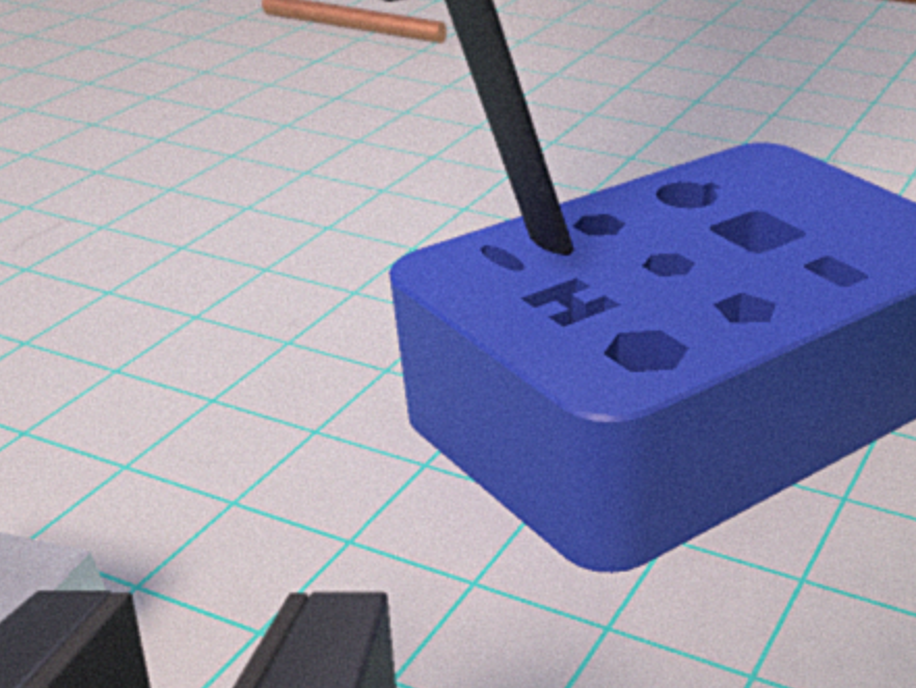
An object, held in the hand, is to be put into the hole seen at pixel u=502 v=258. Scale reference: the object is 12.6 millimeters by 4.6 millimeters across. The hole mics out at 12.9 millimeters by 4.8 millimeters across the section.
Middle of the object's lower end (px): (552, 244)
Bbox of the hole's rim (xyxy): [480, 245, 524, 271]
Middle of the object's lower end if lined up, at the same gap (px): (500, 233)
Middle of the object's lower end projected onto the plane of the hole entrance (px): (552, 269)

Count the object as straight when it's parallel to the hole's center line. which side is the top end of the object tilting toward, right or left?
left

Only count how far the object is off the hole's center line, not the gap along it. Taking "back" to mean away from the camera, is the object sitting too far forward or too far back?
too far forward

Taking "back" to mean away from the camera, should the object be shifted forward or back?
back

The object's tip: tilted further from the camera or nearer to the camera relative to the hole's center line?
Further

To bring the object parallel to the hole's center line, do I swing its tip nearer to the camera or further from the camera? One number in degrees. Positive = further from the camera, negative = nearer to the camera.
-9

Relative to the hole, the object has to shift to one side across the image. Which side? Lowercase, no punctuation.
left

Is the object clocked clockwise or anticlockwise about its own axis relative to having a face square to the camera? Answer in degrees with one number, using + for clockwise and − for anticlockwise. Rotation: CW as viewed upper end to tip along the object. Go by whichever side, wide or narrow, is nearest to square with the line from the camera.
-29
